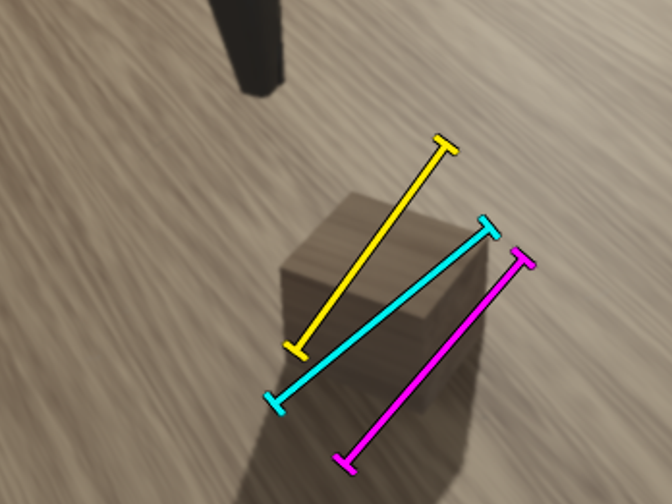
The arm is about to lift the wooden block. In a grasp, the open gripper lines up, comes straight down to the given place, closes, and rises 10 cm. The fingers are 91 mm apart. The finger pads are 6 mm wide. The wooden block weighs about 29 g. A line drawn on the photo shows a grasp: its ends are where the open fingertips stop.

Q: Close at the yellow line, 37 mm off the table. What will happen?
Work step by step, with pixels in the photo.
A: Open fingertips: (295, 350) and (446, 144)
Way in: clear.
Between the pads: nothing. They close 4 mm short of it.
Answer: The fingers miss it, and close on air.
